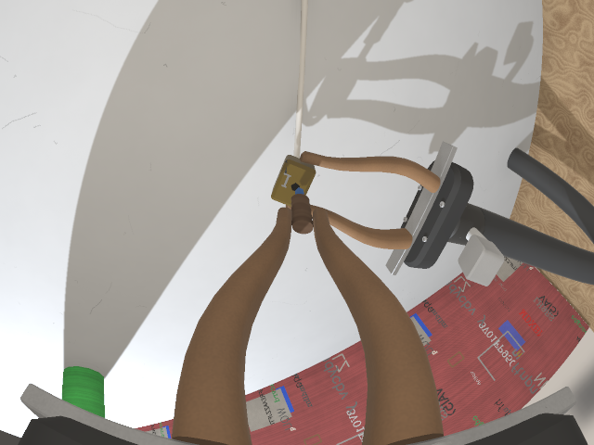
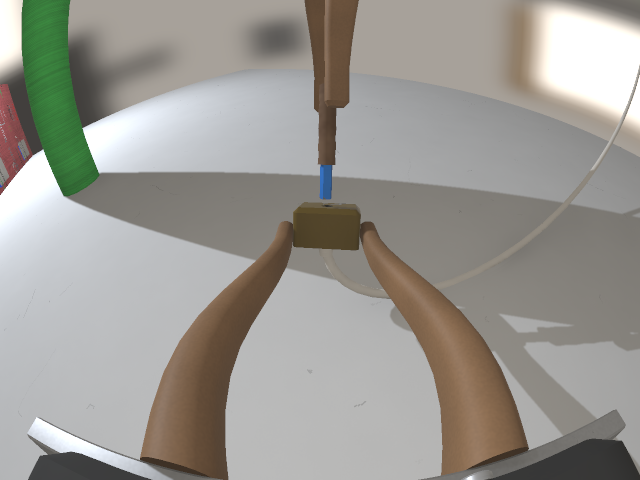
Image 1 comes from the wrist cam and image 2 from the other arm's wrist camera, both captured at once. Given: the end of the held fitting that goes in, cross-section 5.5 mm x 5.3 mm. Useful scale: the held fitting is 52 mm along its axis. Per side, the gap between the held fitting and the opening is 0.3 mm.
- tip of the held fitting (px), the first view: (299, 191)
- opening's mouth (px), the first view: (295, 187)
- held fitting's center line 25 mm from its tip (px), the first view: (300, 205)
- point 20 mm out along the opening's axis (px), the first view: (295, 197)
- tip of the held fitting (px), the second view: (325, 198)
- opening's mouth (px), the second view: (327, 205)
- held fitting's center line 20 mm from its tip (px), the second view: (326, 155)
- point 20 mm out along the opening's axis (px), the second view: (328, 163)
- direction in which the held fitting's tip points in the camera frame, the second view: [-0.01, 0.96, 0.27]
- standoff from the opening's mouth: 3.7 mm
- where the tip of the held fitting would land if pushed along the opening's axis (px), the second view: (325, 206)
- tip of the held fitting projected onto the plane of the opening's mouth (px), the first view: (299, 189)
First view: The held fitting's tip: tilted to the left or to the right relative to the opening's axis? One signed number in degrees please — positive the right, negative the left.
-1
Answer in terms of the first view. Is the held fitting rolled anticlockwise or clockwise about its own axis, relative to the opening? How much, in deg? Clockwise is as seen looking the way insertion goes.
Can't tell exactly from this view: somewhere between 10° clockwise and 18° anticlockwise. A closer look or another angle would help.
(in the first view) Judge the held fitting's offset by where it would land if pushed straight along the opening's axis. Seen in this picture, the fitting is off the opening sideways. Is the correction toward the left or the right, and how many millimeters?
Toward the left, 2.6 mm
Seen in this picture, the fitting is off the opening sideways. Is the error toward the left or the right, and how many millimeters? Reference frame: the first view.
Toward the right, 2.6 mm
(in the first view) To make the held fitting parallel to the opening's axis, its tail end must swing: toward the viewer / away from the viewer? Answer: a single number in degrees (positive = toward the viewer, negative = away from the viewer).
1
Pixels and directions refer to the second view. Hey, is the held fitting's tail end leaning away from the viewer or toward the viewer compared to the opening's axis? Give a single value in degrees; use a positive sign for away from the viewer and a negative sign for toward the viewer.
-1
